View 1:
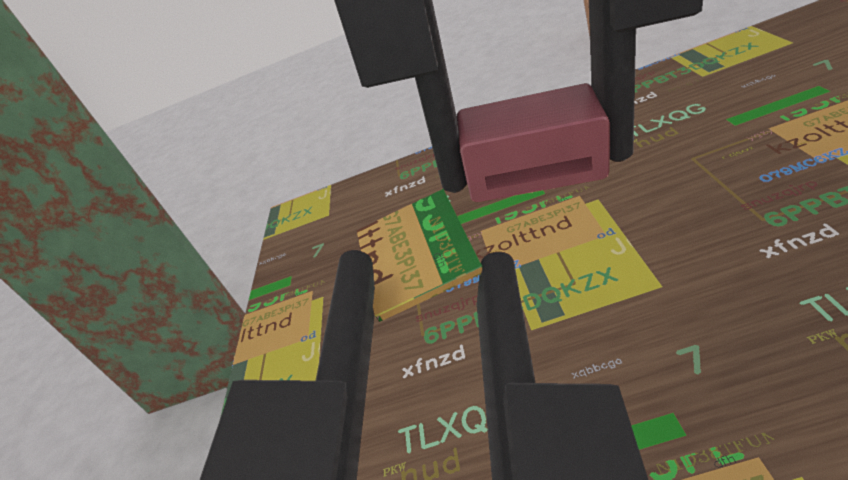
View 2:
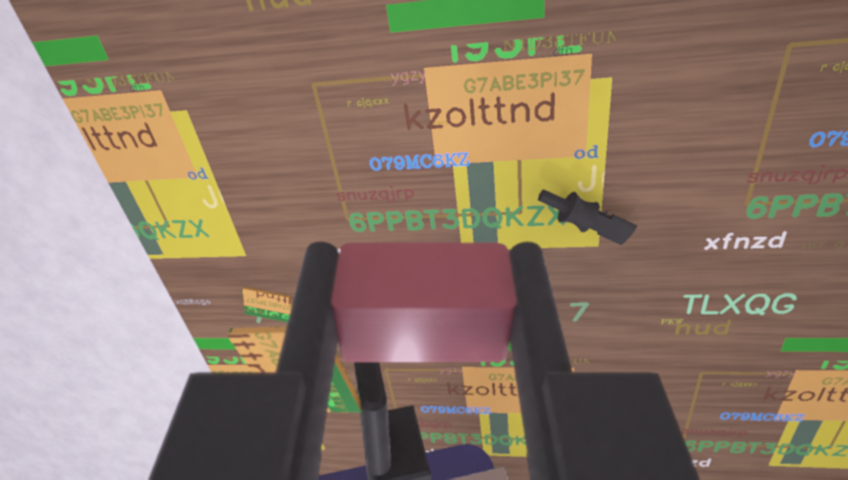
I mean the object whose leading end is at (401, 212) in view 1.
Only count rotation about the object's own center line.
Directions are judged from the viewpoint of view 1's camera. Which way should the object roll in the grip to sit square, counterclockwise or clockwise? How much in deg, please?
Clockwise, 23°
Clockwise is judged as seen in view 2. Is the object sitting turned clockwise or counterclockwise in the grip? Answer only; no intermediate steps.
Clockwise
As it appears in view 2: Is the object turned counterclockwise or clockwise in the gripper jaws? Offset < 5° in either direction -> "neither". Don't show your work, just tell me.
Clockwise
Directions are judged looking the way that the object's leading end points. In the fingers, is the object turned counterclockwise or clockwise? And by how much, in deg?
Counterclockwise, 23°
